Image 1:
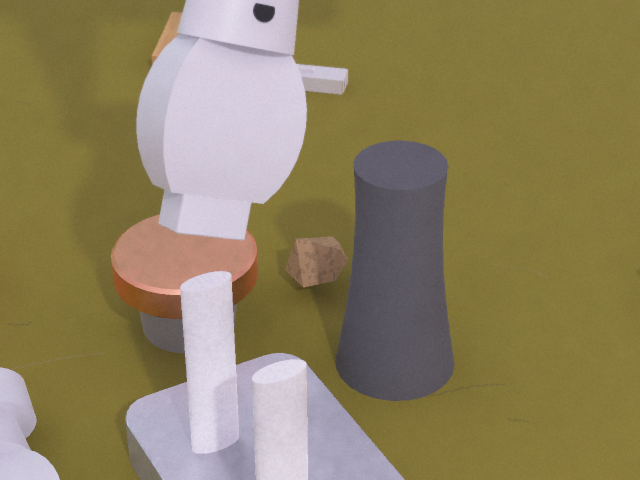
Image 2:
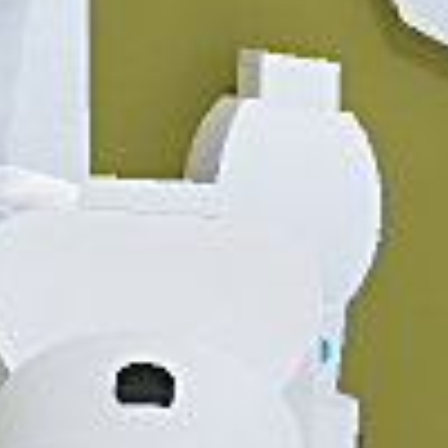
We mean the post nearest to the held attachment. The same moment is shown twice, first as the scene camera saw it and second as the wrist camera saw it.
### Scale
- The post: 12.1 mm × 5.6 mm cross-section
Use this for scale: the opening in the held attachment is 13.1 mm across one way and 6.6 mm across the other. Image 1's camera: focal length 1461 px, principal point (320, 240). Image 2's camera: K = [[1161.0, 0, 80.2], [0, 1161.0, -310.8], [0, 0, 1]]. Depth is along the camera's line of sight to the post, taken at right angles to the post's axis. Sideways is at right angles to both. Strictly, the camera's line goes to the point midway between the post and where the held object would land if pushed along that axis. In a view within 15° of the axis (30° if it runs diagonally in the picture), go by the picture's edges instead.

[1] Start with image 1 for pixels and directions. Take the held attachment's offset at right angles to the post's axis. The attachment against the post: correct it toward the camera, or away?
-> away

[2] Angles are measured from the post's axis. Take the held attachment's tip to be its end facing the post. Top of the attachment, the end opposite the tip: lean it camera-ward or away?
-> Camera-ward

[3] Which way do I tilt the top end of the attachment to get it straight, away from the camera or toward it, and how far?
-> Toward the camera, 26 degrees

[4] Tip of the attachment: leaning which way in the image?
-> Left

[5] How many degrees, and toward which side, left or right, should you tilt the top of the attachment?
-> 14 degrees, left

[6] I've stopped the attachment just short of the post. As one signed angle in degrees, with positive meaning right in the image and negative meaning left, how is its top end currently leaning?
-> 14°
